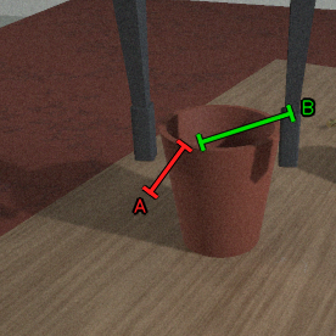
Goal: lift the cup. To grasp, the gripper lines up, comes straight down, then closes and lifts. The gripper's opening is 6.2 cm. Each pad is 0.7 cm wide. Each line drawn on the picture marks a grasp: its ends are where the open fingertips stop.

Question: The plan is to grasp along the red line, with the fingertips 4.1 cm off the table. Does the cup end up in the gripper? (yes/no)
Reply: no
